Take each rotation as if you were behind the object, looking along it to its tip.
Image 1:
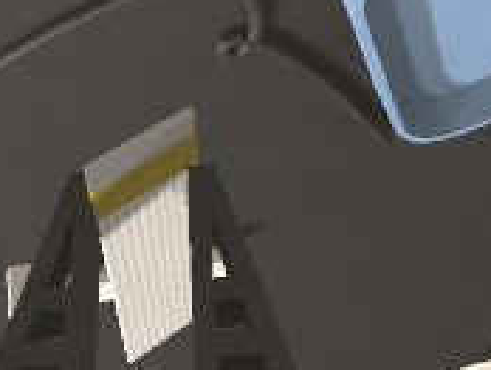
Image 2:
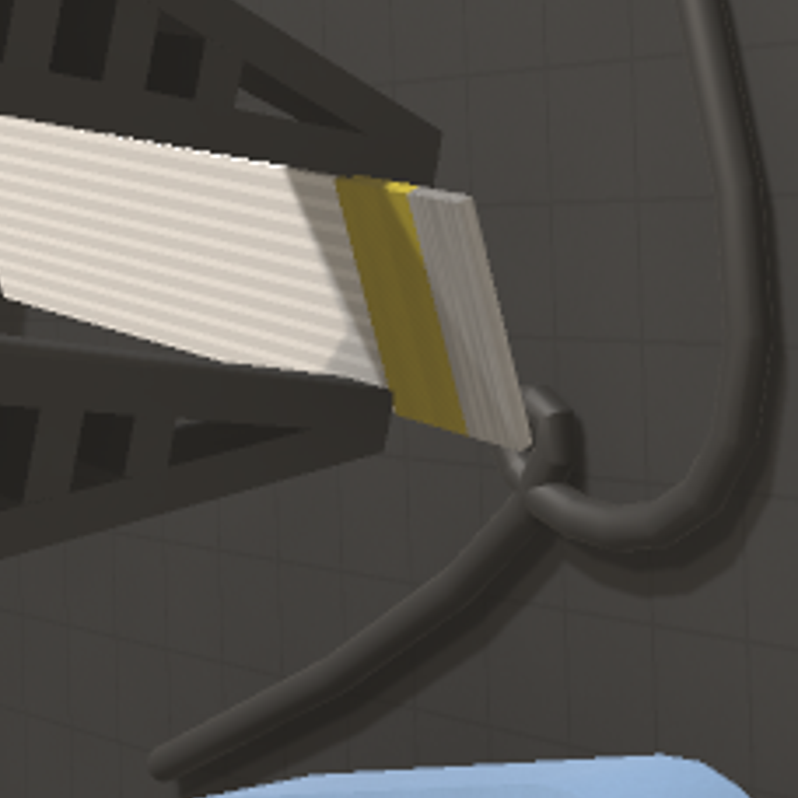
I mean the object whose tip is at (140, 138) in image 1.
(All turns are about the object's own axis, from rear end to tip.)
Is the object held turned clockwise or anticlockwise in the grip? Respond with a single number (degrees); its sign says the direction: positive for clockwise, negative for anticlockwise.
31
